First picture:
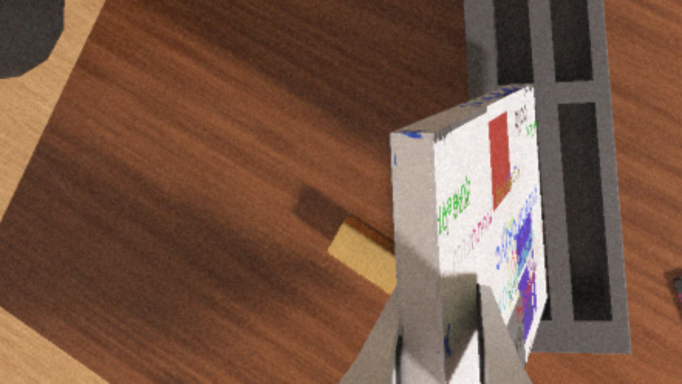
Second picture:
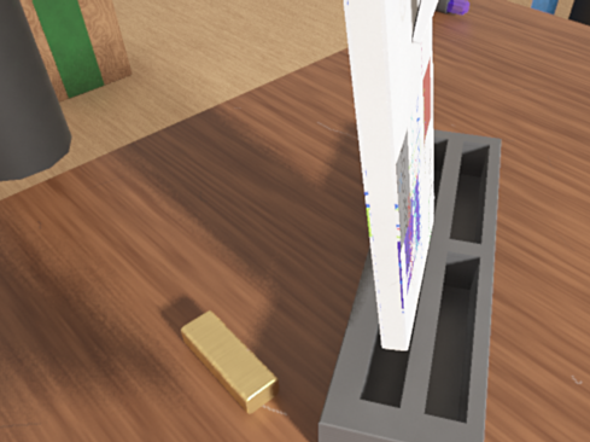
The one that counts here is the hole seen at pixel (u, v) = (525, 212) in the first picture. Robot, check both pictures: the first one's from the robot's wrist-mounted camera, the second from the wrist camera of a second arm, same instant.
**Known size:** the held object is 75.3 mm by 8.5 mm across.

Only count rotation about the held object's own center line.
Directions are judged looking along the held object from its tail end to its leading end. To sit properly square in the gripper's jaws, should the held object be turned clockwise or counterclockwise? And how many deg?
3.0° clockwise
